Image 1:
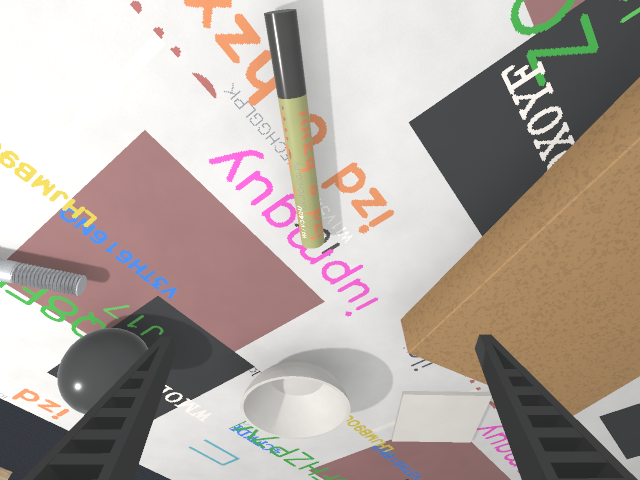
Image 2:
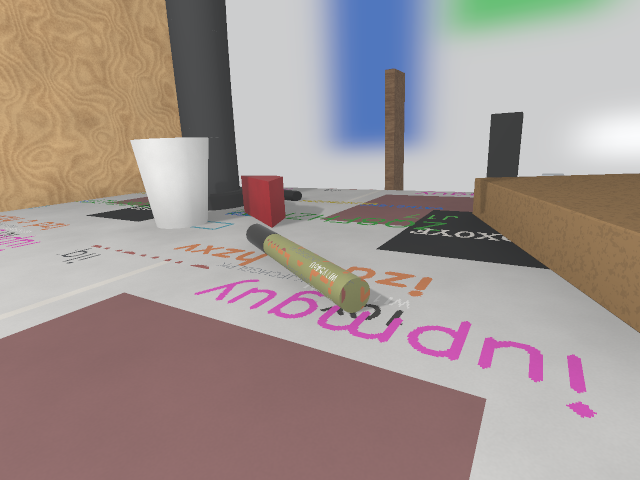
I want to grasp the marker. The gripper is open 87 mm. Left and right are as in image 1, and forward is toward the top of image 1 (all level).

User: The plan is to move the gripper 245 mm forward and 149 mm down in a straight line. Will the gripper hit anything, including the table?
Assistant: Yes
